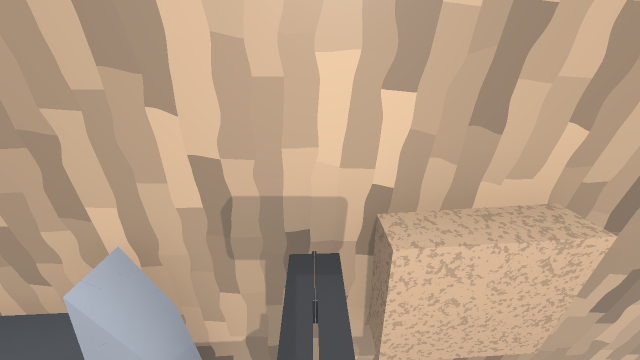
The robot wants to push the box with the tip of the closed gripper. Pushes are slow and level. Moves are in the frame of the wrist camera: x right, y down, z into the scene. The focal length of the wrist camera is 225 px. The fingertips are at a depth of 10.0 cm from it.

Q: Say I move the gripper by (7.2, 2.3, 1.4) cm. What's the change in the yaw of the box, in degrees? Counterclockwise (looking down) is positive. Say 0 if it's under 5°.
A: 0
